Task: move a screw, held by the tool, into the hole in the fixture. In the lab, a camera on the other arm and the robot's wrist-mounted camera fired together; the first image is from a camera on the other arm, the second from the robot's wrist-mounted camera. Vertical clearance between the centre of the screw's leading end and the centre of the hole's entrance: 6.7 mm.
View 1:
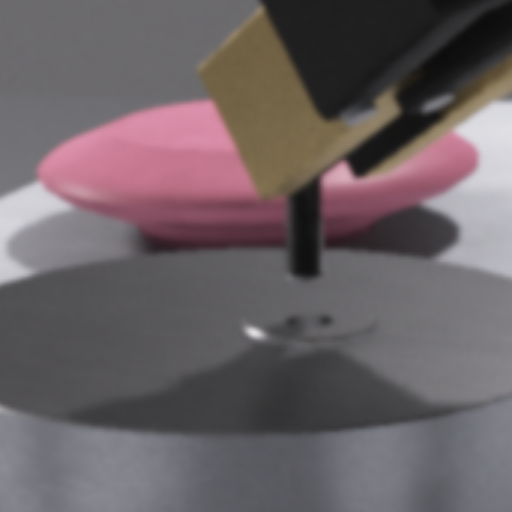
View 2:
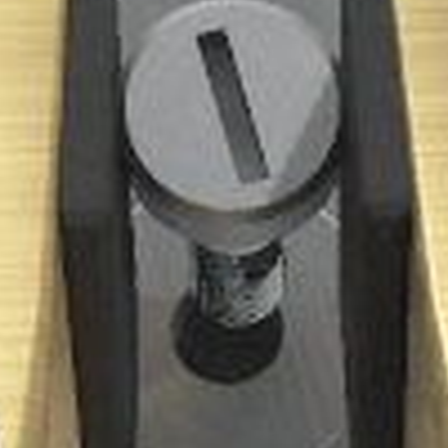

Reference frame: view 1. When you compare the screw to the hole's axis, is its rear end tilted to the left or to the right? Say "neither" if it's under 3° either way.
neither
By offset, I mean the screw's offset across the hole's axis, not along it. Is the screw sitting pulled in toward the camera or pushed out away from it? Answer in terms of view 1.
Pushed out away from the camera, 2 mm.
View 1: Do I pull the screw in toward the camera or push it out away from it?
Pull it in toward the camera, 2 mm.
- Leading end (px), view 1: (304, 276)
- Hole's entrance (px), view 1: (309, 320)
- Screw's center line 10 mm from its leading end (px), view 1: (304, 214)
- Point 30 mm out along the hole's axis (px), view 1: (305, 133)
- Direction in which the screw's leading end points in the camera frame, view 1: [0.06, 0.97, 0.21]
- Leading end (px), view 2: (238, 280)
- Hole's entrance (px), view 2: (227, 329)
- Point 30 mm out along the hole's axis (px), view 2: (205, 216)
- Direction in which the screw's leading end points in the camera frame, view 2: [-0.08, 0.22, 0.97]
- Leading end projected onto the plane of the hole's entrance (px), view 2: (241, 303)
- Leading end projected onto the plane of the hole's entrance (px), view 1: (305, 317)
